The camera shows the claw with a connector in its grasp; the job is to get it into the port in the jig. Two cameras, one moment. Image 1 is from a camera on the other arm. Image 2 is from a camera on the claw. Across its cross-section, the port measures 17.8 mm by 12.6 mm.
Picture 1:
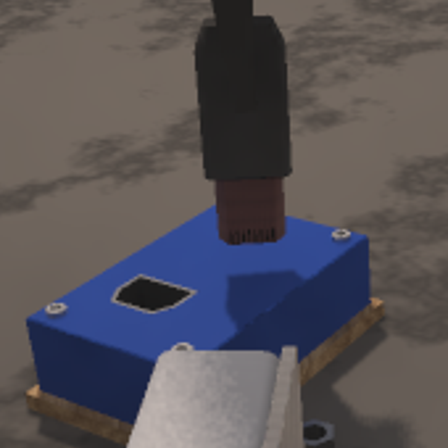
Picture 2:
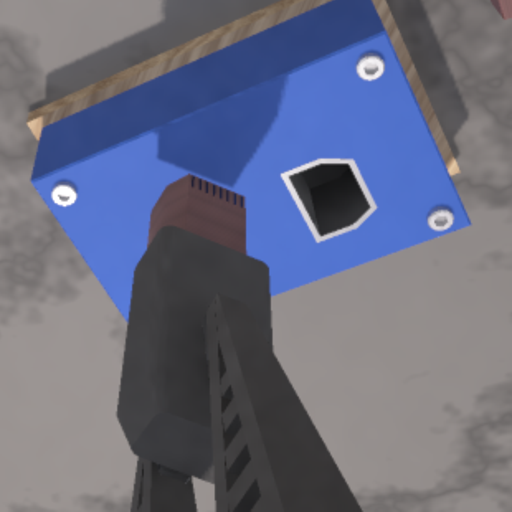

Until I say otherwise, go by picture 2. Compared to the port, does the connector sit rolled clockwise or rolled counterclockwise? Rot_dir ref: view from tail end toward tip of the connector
Counterclockwise
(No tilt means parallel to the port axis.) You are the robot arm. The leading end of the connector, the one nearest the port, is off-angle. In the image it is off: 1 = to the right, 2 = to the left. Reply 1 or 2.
1
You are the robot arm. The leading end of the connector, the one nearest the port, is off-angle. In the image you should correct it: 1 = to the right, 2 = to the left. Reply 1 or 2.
2
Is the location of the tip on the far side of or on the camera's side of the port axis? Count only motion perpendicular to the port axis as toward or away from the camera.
Camera's side
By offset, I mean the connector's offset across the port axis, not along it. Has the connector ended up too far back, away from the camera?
No
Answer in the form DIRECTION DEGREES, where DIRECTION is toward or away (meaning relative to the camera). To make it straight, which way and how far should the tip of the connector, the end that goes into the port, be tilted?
away 3
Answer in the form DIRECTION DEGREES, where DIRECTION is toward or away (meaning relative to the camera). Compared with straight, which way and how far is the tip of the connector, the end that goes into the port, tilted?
toward 3
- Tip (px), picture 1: (252, 235)
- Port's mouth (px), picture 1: (150, 295)
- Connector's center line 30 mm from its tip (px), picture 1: (245, 124)
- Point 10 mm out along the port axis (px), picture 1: (145, 261)
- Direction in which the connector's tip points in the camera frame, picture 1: [0.01, 0.92, 0.40]
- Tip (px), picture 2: (203, 205)
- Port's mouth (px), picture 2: (331, 196)
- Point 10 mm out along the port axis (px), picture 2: (339, 225)
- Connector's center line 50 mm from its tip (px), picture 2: (195, 416)
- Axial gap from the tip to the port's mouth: 11.7 mm
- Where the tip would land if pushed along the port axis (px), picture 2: (201, 172)
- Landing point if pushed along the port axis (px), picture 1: (256, 274)
